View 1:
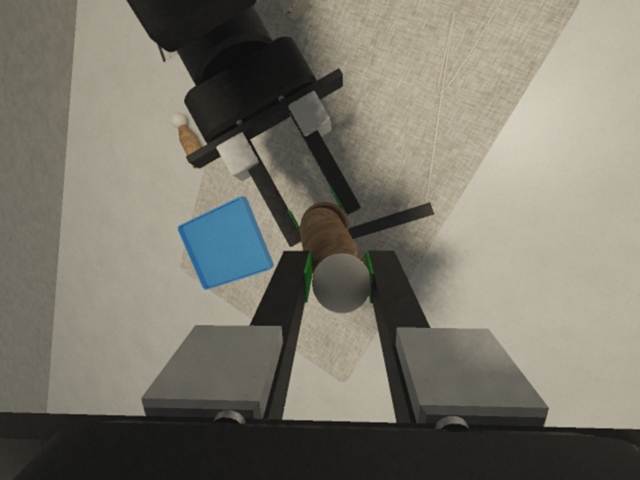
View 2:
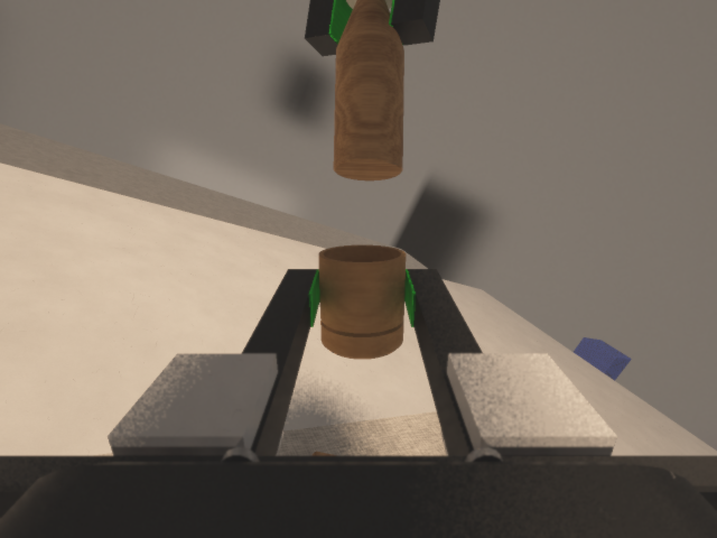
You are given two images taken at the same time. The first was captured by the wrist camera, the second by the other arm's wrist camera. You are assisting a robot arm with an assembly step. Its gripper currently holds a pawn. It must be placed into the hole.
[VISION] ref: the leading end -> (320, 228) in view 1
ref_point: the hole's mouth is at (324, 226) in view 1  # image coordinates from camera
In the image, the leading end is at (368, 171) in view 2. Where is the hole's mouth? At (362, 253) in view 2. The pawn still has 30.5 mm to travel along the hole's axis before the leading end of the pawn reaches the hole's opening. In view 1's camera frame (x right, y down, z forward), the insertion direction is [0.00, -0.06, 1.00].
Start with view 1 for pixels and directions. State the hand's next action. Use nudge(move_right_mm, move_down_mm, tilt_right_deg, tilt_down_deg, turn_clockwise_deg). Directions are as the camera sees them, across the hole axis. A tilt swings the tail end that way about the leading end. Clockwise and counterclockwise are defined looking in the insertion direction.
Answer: nudge(2.3, -0.2, -7, -15, 0)
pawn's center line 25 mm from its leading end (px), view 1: (326, 242)
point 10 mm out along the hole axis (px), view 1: (324, 226)
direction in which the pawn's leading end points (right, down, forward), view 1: [-0.12, -0.32, 0.94]
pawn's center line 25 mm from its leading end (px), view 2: (369, 104)
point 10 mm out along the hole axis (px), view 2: (362, 227)
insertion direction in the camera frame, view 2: [0.00, 0.97, 0.25]
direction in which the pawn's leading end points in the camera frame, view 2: [-0.02, 1.00, -0.04]
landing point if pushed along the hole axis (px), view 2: (367, 253)
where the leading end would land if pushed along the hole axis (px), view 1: (321, 226)
